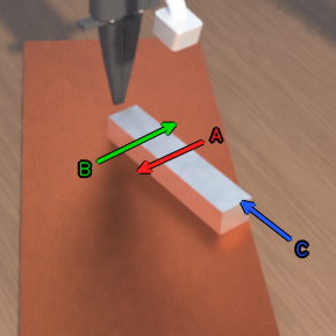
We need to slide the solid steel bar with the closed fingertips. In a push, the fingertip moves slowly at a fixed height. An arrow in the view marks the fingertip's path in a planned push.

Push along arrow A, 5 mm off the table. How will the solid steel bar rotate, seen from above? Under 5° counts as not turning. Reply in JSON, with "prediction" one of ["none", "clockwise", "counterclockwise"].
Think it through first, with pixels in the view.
The push goes from [202, 142] to [139, 170].
In the view, it goes mostly left.
The center of mass is at [175, 165]. Projected to the push's height, it's at [175, 173].
The push's line passes above the center of mass.
Pushing left, above the center of mass, turns it counterclockwise.
Answer: {"prediction": "counterclockwise"}
